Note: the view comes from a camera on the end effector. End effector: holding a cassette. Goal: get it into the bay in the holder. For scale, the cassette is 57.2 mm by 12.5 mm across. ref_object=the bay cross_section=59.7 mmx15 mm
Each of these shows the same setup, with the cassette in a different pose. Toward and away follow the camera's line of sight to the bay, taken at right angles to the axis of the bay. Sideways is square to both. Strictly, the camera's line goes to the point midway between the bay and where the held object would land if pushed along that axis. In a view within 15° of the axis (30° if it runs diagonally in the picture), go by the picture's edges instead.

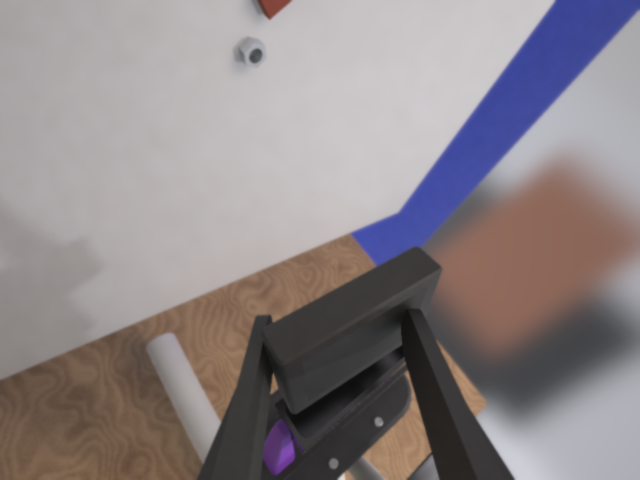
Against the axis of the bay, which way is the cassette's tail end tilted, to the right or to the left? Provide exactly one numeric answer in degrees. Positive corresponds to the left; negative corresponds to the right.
8
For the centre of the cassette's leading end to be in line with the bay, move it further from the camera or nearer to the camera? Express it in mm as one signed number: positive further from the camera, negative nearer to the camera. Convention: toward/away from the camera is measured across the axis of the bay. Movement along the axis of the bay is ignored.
-0.8

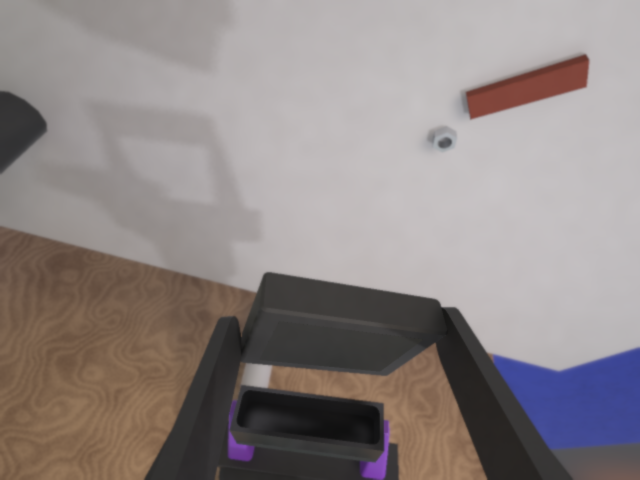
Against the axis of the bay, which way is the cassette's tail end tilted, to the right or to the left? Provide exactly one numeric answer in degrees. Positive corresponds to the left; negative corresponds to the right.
-16
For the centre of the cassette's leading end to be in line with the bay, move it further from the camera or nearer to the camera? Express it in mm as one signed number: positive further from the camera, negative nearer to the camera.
-12.2

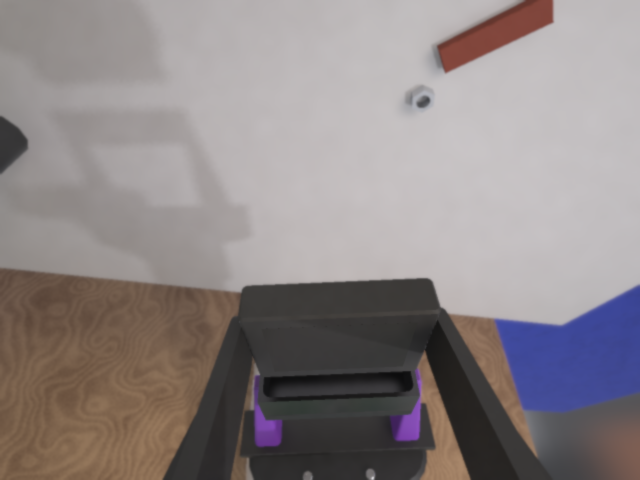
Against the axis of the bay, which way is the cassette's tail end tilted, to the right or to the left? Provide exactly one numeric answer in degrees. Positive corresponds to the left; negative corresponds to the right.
0
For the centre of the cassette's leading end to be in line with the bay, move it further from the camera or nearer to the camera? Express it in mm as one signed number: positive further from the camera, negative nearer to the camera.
0.0

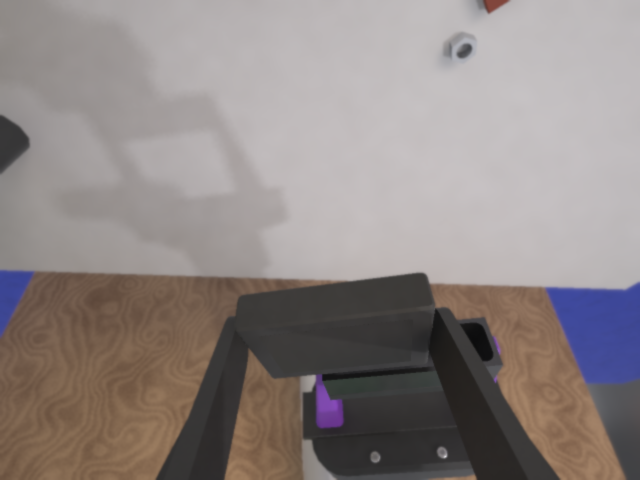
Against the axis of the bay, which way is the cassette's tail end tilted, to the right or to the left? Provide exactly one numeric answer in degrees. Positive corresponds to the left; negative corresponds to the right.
1
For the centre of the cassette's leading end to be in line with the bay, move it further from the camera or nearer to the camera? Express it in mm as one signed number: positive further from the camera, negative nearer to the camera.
2.4

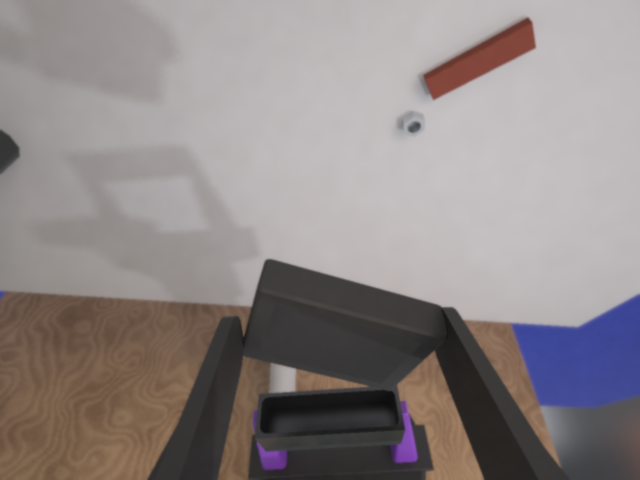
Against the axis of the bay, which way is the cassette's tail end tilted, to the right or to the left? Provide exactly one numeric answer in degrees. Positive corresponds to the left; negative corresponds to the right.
-21
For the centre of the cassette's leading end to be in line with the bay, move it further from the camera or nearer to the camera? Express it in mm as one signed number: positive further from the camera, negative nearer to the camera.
-6.3

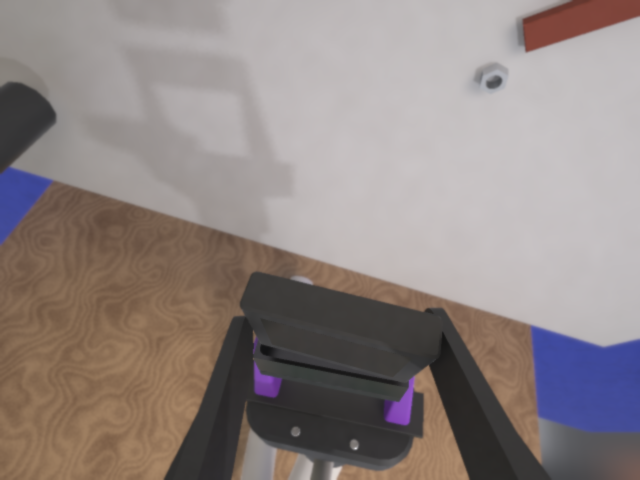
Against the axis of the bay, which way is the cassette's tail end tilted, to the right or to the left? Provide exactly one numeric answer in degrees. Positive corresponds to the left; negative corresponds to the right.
-1
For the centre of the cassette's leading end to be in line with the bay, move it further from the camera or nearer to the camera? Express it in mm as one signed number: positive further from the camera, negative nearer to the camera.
3.4

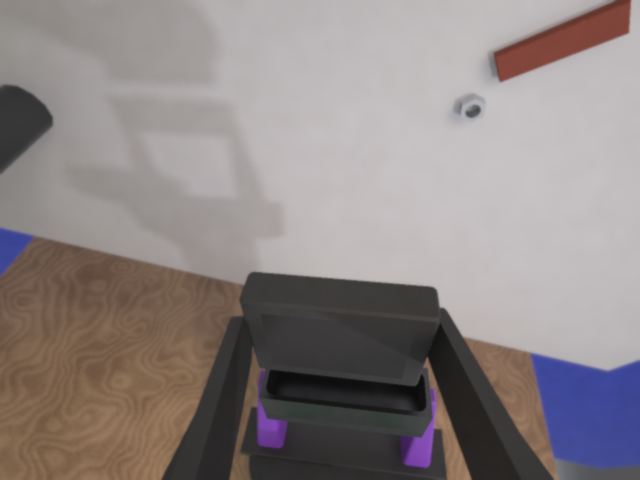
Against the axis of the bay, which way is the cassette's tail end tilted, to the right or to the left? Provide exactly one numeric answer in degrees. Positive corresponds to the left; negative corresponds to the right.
0
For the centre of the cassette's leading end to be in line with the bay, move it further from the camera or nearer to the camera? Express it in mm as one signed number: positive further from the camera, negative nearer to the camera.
-3.3

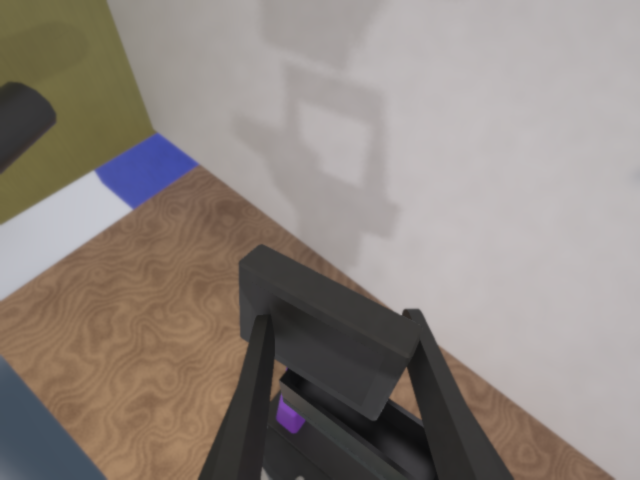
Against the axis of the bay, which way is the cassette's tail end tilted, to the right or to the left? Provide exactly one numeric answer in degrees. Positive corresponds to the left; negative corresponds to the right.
-7
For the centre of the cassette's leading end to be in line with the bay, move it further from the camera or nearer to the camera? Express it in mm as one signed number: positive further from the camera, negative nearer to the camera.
-11.5
